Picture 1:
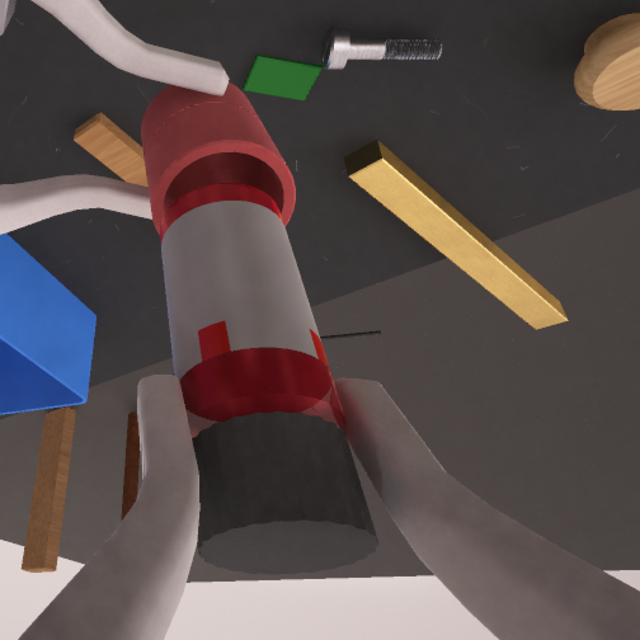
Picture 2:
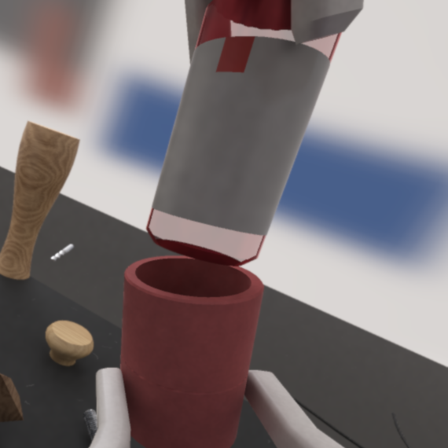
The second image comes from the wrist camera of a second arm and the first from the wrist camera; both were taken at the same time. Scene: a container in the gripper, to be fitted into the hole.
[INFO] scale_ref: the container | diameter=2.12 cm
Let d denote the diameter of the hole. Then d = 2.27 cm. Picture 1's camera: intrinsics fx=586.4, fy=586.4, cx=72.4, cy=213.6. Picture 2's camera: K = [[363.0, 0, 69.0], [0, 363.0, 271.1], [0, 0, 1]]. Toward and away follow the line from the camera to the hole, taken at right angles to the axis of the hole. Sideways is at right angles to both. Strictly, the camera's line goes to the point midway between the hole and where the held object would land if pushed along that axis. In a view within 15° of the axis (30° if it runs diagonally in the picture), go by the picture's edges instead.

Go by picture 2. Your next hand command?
Swing the container's back end 10.7° to the left and 7.3° nearer to the camera, pivoting on its leading end. Shift the container 0.6 mm to the left and 2.0 mm further from the camera. Then slide it straight in.
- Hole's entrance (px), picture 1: (222, 205)
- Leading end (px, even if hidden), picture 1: (217, 219)
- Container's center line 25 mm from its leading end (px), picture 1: (241, 336)
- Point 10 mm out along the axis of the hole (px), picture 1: (232, 235)
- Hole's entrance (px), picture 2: (190, 274)
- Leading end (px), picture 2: (196, 251)
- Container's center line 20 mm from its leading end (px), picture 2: (230, 145)
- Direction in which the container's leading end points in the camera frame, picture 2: [-0.21, 0.94, 0.28]
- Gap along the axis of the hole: 5.7 mm
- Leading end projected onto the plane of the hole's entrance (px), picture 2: (193, 278)
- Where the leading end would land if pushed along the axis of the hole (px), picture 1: (212, 203)

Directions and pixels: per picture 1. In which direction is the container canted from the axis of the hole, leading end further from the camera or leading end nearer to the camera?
Nearer

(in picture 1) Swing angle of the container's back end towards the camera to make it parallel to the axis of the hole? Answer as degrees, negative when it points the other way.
12.3

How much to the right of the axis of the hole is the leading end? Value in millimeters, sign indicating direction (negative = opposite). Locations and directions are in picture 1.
-1.7
